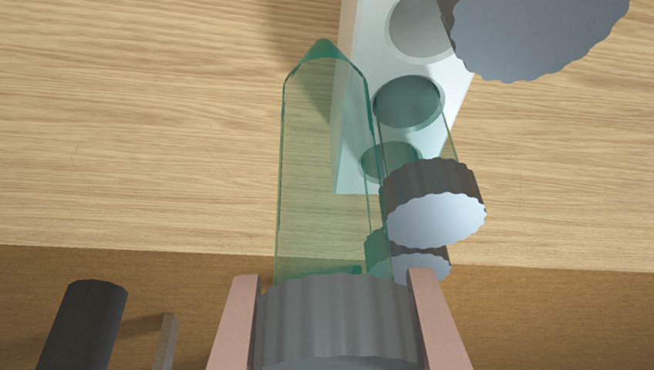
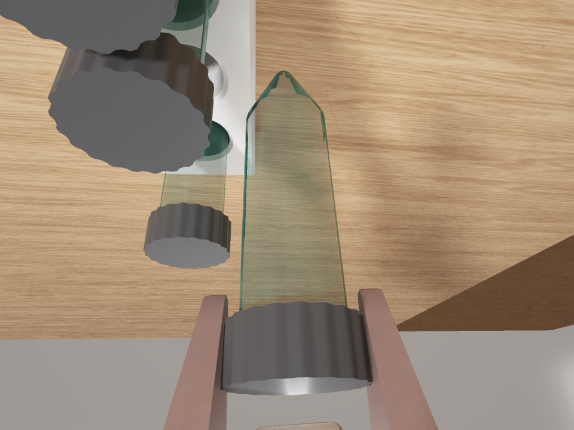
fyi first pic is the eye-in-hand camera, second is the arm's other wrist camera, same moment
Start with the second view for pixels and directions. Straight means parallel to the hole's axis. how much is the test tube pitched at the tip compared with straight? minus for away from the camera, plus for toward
-2.9°

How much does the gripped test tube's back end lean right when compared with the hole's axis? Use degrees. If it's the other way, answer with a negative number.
-0.6

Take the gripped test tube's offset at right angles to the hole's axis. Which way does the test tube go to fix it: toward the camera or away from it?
Away from the camera, 10.5 mm.

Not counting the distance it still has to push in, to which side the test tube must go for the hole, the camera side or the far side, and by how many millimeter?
To the far side, 10.5 mm.

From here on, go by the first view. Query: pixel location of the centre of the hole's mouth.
(430, 25)

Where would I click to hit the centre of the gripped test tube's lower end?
(323, 46)

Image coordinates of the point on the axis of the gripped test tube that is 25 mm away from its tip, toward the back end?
(325, 93)

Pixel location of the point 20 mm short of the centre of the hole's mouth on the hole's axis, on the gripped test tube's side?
(441, 57)

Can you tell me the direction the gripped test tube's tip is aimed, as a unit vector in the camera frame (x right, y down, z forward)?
[-0.03, -0.81, 0.58]

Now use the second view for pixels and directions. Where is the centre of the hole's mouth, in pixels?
(186, 79)

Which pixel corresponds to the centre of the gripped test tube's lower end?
(283, 78)

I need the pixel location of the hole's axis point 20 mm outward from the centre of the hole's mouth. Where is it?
(181, 116)

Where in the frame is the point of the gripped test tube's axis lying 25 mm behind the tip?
(285, 124)

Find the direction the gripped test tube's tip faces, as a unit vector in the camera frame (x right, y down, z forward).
[-0.03, -0.85, 0.52]

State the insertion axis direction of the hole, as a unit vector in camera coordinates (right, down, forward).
[-0.03, -0.88, 0.48]

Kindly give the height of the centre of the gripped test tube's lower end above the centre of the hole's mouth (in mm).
5.4

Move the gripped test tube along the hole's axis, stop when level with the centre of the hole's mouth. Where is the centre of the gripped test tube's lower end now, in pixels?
(283, 68)

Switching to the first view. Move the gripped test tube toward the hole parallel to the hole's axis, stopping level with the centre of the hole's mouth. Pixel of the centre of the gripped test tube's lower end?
(323, 38)
